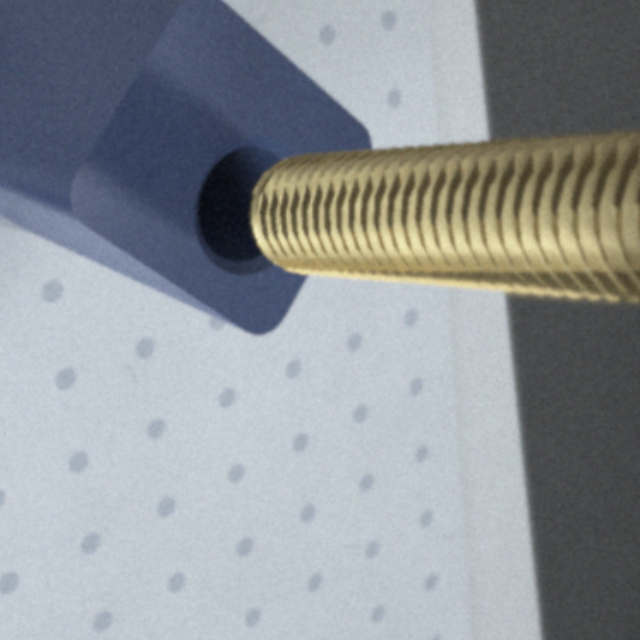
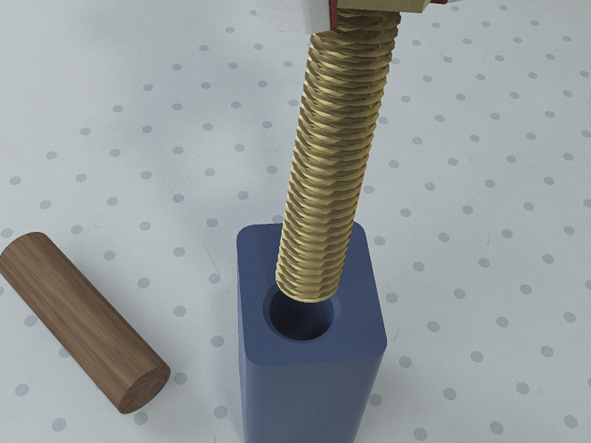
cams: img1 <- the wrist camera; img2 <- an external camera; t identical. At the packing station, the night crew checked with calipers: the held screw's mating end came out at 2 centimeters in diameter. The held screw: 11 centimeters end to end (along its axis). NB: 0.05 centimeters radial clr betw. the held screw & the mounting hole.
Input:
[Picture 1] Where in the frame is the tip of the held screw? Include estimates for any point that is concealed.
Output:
(299, 213)
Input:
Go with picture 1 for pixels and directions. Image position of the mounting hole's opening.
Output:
(253, 206)
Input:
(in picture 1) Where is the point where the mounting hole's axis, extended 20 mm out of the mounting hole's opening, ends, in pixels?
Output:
(325, 229)
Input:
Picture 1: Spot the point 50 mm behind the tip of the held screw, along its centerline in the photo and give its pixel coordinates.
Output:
(495, 214)
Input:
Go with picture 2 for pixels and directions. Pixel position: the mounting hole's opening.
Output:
(301, 308)
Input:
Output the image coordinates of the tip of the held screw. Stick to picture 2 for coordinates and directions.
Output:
(306, 280)
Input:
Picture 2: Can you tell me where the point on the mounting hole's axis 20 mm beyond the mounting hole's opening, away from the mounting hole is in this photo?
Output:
(306, 274)
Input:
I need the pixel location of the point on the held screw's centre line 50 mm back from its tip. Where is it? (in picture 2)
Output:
(332, 144)
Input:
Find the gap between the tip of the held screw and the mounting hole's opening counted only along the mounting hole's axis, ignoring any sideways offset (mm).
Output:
13.9 mm
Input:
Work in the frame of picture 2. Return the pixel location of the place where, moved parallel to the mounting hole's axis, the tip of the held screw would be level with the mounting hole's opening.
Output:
(303, 303)
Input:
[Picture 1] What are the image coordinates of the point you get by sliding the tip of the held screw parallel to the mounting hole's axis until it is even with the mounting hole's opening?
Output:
(250, 198)
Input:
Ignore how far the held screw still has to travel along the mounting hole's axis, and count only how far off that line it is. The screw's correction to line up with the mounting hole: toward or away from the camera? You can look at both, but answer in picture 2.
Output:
Toward
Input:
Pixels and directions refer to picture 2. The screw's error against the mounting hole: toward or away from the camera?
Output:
Away
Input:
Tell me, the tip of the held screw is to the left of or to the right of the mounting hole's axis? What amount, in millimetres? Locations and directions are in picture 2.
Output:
right, 0.4 mm
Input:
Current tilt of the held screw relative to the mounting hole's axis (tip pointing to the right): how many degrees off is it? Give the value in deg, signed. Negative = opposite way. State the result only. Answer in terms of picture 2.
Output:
-2.5
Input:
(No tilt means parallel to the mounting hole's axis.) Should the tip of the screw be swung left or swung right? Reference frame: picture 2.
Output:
It should be swung right.
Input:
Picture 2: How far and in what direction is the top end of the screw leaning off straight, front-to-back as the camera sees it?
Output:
13.5° away from the camera
